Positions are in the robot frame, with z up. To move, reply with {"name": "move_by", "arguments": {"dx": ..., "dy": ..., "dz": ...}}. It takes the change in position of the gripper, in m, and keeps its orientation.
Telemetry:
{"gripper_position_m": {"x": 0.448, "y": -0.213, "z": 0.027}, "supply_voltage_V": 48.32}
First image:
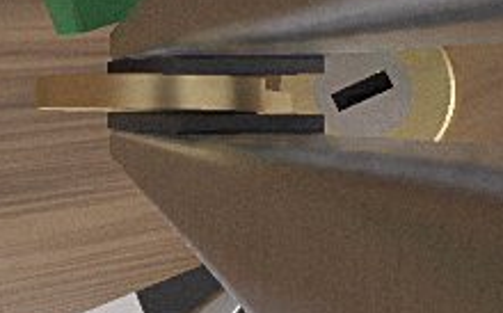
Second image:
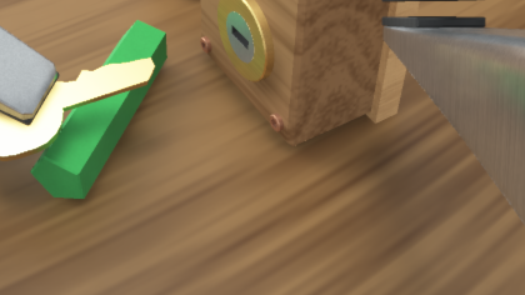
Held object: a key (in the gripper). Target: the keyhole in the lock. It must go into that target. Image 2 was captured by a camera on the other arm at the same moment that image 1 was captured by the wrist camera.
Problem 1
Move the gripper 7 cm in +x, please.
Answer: {"name": "move_by", "arguments": {"dx": 0.070, "dy": 0.000, "dz": 0.000}}
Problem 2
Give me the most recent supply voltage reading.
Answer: 48.32 V
